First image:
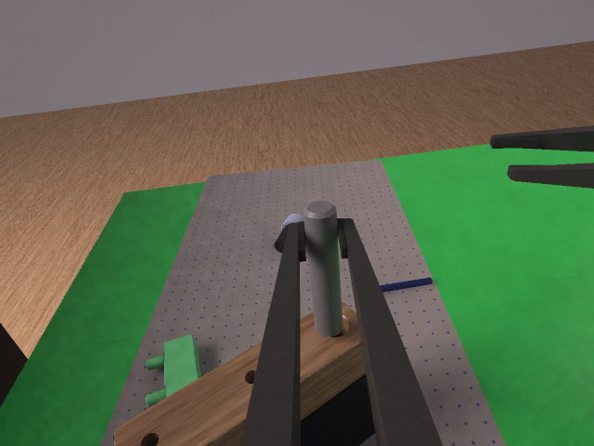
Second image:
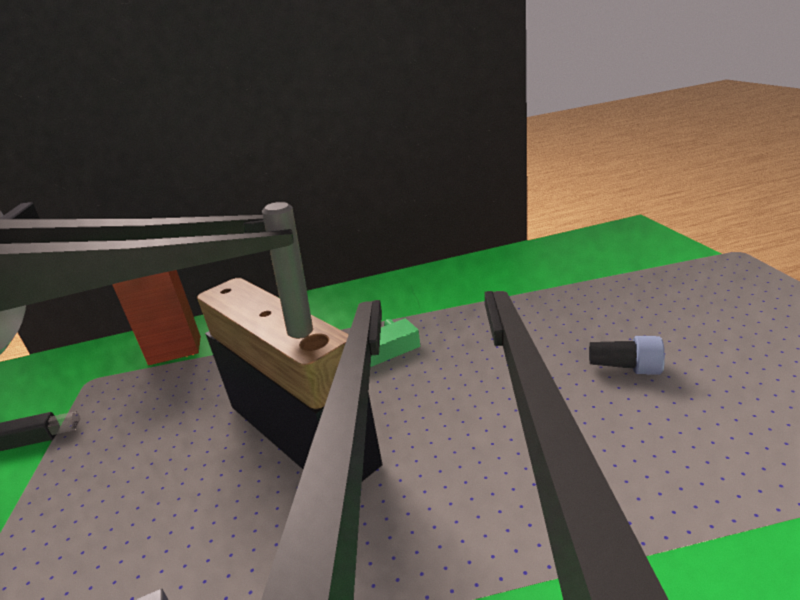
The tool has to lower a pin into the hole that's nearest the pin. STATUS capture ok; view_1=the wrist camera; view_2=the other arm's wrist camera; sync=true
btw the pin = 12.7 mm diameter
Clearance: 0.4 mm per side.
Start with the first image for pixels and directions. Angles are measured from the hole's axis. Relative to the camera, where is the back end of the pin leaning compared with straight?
Away from the camera
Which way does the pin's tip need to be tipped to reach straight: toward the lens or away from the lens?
Away from the lens, by 3°.
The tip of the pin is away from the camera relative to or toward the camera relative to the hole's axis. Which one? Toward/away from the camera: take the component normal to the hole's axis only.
toward
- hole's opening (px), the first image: [335, 325]
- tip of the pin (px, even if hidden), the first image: [329, 328]
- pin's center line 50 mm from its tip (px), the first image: [321, 237]
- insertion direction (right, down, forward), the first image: [0.10, 0.83, 0.55]
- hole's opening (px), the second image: [314, 341]
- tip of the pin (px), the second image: [300, 333]
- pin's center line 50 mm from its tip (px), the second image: [282, 236]
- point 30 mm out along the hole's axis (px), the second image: [300, 287]
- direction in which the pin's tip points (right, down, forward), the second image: [0.07, 0.87, 0.49]
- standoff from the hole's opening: 4 mm
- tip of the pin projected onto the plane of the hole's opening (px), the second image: [302, 341]
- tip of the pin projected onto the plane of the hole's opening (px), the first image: [329, 335]
